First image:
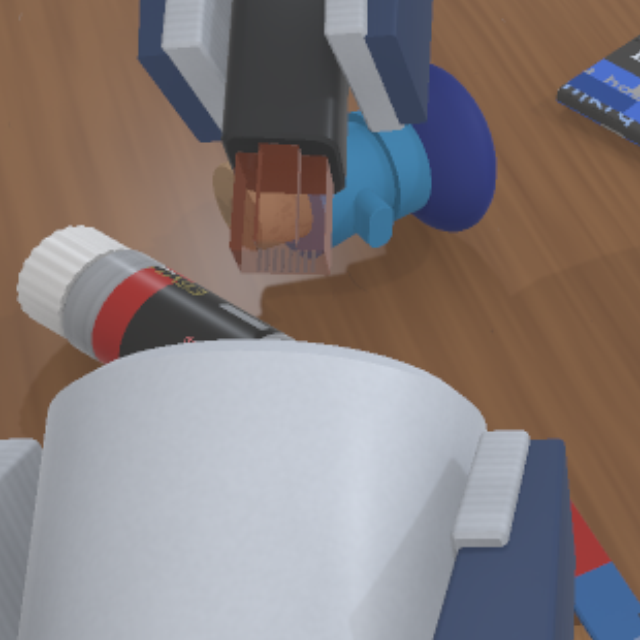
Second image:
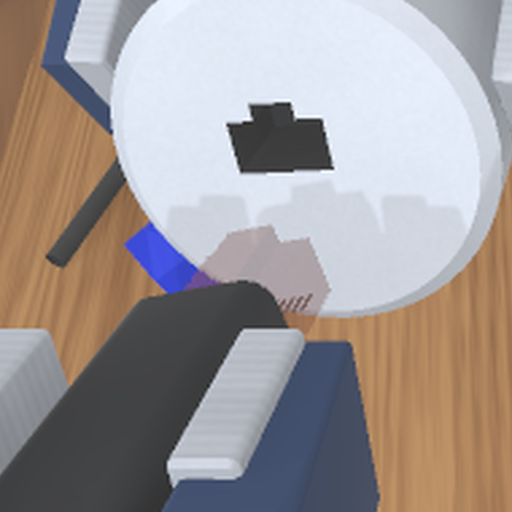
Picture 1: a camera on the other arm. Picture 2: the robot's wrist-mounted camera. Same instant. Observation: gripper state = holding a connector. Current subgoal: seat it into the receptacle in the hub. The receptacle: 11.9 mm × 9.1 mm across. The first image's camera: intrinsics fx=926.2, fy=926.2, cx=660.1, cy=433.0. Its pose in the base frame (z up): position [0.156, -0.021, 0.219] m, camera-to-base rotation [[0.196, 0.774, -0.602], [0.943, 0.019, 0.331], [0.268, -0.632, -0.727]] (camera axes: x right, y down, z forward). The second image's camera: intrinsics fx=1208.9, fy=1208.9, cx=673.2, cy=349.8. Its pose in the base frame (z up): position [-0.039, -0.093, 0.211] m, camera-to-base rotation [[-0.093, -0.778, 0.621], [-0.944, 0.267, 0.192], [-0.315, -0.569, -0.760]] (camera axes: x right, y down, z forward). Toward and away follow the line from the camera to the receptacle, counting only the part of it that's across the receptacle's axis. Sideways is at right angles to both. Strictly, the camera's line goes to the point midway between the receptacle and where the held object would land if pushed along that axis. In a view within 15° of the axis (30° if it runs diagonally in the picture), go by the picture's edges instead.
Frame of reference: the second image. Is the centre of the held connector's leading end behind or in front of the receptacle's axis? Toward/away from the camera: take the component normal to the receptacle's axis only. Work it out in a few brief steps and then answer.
The second image: tip at (270, 272), receptacle at (280, 146)
The first image: tip at (281, 263), receptacle at (299, 409)
Let g be the gap along the axis, d the offset away from the second image's camera, and s the offset to the right in the second image
s ≈ 6.4 mm
In the second image it looks 12.0 mm out along the axis: 0.5 g + 0.86 d - 0.03 s = 12.0
In the first image it looks 19.5 mm out along the axis: 0.93 g - 0.2 d - 0.32 s = 19.5
Solving: g = 23.3 mm, d = 0.6 mm
Answer: Behind
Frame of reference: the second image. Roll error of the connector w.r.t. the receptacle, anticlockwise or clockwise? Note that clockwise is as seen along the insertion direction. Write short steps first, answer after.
Across its tip, its midline runs from (254, 236) to (285, 306)
Matched to the receptacle, that would run from (260, 236) to (280, 306)
So it's rolled about 9° anticlockwise
Answer: Anticlockwise
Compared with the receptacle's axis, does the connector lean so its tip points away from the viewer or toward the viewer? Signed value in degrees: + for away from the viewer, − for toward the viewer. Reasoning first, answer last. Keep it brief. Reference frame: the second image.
If it were straight, the connector would be seen about 35° from end-on
It's seen about 35° from end-on
Its rear end leans 35 - 35 = 0°
Answer: 0
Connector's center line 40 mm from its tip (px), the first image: (293, 22)
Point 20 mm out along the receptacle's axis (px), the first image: (304, 264)
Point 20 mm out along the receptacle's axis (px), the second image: (228, 222)
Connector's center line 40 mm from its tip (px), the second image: (119, 511)
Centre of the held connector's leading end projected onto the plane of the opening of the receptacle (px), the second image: (324, 178)
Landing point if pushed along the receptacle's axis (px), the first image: (274, 426)
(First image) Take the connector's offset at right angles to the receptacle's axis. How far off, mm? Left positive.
2.8 mm
